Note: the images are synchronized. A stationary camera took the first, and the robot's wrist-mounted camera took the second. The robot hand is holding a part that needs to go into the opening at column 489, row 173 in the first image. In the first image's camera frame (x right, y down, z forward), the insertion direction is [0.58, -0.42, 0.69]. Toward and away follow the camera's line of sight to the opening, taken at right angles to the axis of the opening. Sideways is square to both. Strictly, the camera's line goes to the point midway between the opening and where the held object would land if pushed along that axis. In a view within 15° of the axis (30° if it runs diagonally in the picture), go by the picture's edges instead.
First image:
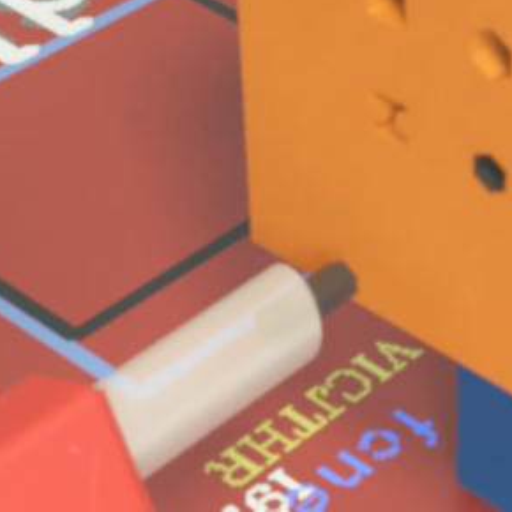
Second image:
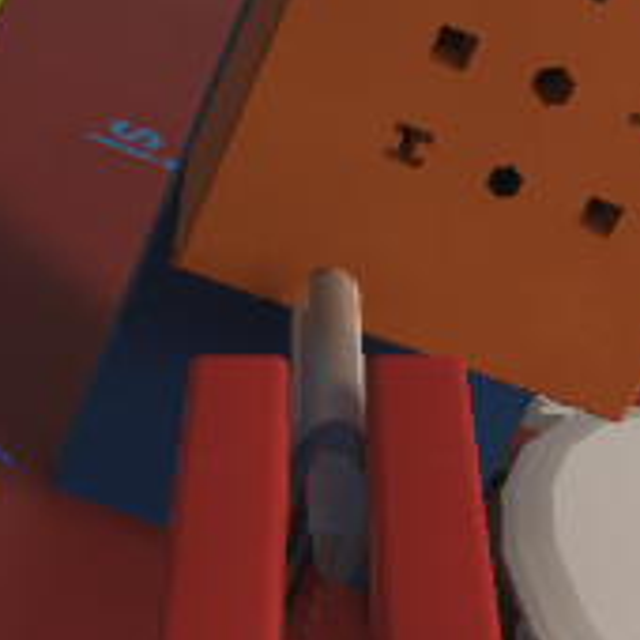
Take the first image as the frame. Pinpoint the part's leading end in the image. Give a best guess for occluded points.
[344, 276]

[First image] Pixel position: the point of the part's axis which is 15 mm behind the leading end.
[223, 360]

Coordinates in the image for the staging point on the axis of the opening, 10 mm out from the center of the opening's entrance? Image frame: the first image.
[409, 228]

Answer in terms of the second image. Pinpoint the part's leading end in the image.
[325, 281]

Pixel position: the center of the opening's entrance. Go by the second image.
[504, 182]

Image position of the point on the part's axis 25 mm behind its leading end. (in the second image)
[326, 401]

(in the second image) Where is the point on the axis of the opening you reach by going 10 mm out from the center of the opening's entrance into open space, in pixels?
[514, 222]

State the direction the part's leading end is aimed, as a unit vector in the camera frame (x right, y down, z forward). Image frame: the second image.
[-0.01, -0.42, 0.91]

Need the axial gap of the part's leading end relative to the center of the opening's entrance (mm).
3

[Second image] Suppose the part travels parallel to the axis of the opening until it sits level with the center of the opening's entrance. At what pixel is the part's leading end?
[325, 268]

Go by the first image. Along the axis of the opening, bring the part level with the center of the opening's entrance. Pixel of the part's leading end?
[369, 260]

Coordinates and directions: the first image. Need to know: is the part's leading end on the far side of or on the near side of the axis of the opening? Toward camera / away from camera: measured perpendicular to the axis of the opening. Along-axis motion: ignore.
Far side

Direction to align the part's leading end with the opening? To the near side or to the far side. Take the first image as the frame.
Near side
